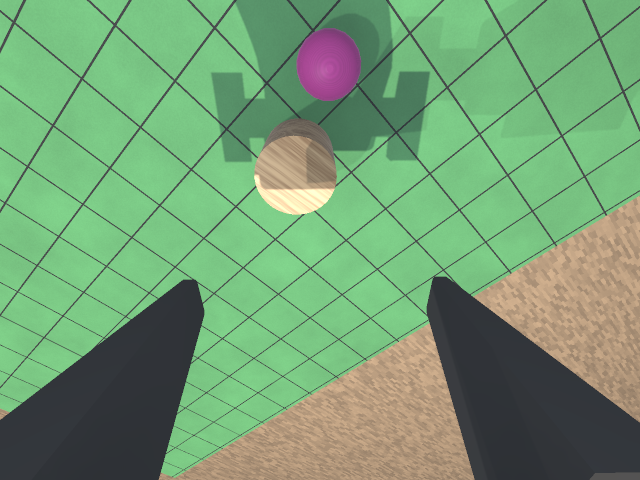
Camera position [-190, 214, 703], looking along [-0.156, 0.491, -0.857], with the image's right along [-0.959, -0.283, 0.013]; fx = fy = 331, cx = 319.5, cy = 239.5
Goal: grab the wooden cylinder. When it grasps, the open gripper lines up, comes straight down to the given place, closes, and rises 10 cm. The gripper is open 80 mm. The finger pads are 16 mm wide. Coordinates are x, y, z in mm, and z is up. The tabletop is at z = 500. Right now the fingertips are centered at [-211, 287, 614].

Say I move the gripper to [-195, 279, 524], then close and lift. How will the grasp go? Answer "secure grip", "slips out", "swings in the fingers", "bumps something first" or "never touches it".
secure grip

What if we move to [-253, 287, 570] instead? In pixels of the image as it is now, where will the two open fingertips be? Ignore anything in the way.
[315, 254] and [480, 252]

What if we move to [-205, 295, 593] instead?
[199, 274] and [393, 272]

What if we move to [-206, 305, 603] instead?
[190, 308] and [390, 306]

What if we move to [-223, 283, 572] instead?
[255, 233] and [430, 231]

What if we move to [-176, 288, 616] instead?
[89, 279] and [334, 276]

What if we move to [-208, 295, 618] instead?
[186, 318] and [414, 315]

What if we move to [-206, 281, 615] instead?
[184, 279] and [424, 276]
